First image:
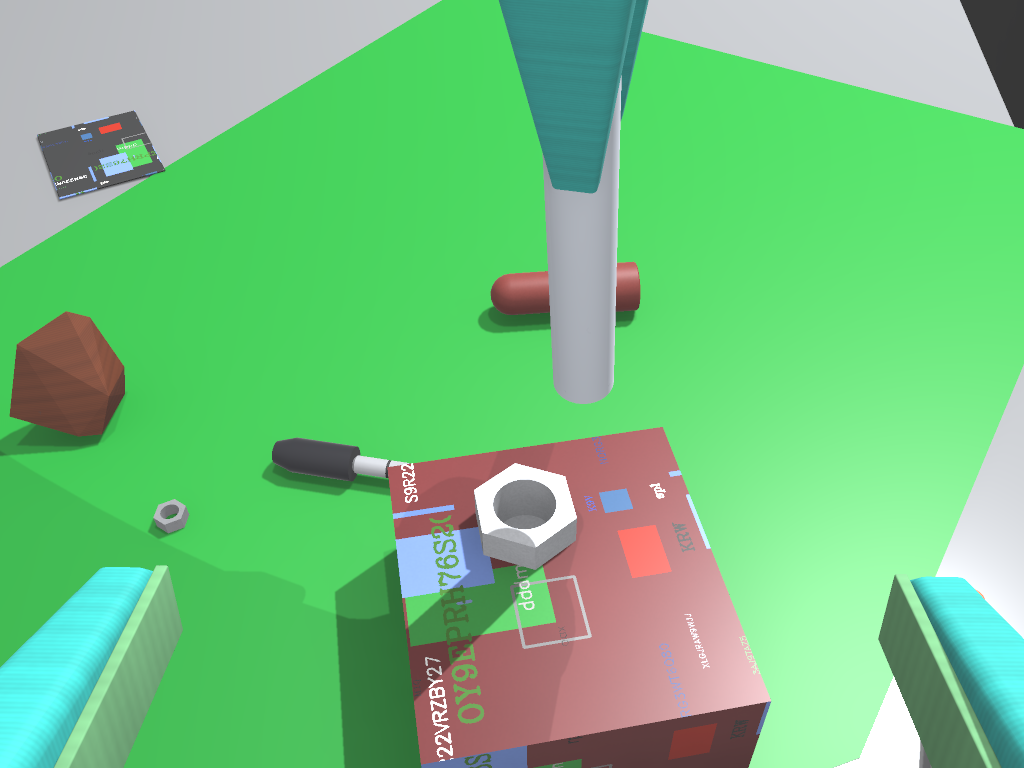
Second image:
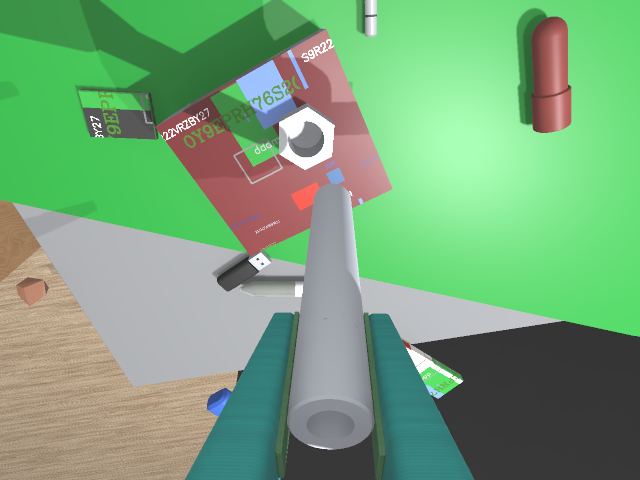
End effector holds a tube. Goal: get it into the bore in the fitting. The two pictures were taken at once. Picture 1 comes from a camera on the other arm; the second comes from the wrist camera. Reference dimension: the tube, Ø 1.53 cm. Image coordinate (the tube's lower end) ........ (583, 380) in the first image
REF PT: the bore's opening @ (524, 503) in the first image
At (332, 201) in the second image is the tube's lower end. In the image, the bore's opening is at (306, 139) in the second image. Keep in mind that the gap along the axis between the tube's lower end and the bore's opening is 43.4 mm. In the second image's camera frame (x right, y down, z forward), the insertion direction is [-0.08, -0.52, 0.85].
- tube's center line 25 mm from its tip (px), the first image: (582, 311)
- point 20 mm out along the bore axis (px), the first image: (523, 456)
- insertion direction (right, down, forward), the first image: [0.02, 0.71, 0.70]
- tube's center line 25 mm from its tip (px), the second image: (332, 230)
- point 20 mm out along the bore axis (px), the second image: (307, 152)
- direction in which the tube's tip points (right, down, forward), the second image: [0.02, -0.50, 0.86]
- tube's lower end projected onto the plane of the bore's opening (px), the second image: (324, 166)
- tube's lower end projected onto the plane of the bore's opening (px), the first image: (578, 489)
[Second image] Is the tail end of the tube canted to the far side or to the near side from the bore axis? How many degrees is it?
near side, 2°
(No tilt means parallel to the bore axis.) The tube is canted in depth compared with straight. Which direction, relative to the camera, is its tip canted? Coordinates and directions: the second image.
Away from the camera
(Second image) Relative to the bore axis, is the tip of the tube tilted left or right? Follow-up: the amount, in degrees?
right, 5°
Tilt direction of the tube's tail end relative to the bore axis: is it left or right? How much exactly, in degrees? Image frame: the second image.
left, 5°
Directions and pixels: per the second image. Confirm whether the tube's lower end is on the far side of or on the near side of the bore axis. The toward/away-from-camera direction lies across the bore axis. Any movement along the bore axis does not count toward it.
far side
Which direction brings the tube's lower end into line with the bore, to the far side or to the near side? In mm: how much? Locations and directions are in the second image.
near side, 14.8 mm
